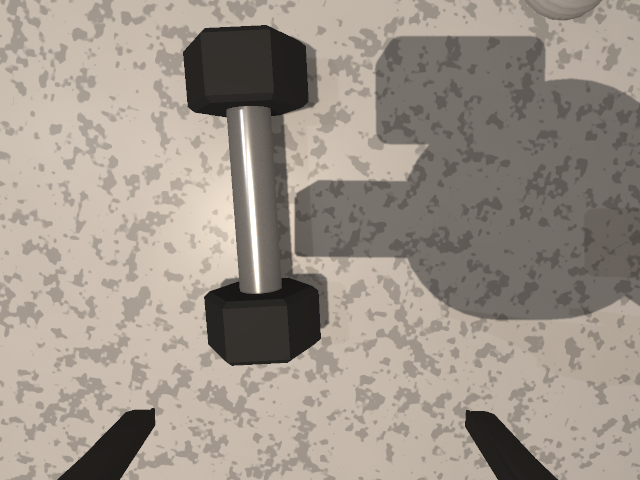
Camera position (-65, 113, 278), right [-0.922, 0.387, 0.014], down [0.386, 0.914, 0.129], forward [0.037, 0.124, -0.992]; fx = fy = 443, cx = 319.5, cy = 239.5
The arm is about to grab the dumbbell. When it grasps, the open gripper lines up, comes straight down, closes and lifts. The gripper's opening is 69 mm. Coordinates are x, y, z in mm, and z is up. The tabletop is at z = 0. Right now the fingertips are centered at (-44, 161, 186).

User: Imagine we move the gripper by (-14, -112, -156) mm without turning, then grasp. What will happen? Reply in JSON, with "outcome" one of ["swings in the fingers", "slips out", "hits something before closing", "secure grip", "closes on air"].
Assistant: {"outcome": "hits something before closing"}

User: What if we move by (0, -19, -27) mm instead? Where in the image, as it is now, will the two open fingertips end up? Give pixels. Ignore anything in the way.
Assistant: (160, 304) and (407, 306)

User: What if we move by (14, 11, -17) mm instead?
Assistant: (150, 438) and (410, 439)

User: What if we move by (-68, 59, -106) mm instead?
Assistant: (421, 352) and (566, 353)

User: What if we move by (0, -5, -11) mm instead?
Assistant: (162, 376) and (443, 378)
